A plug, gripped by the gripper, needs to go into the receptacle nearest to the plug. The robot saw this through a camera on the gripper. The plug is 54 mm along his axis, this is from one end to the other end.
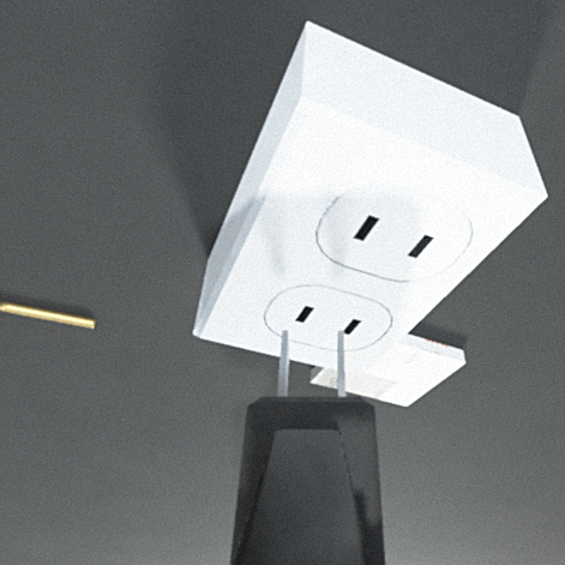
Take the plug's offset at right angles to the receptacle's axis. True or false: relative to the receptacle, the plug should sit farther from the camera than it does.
True
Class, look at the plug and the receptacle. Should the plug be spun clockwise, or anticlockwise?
clockwise
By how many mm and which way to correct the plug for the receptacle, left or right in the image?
3.5 mm right
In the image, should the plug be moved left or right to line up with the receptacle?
Right
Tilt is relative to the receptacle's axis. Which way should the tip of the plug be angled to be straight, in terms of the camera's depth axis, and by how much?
Toward the camera, 2.7°
